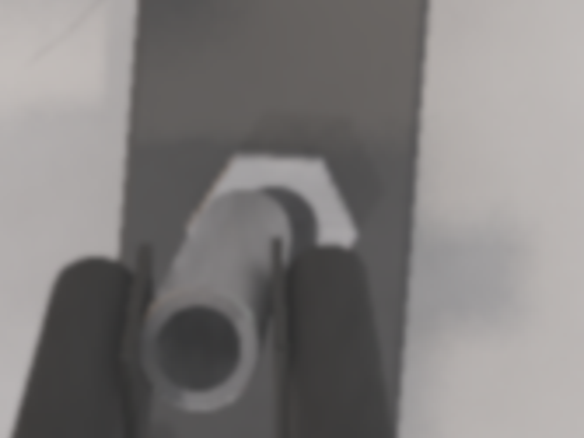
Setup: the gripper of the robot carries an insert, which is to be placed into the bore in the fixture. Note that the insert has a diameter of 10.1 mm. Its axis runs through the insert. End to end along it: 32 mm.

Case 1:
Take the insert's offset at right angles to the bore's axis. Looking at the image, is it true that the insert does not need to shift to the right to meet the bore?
No
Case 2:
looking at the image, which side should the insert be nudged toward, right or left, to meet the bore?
right
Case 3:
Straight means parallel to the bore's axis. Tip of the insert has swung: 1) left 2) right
2
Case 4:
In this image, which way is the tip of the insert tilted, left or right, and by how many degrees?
Right, 4 degrees
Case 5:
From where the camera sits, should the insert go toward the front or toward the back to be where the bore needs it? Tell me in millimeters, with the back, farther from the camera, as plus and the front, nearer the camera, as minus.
+7.7 mm
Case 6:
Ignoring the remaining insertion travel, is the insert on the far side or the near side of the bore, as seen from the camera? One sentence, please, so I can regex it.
It is on the near side.
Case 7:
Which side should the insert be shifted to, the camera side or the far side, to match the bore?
The far side, 7.7 mm.
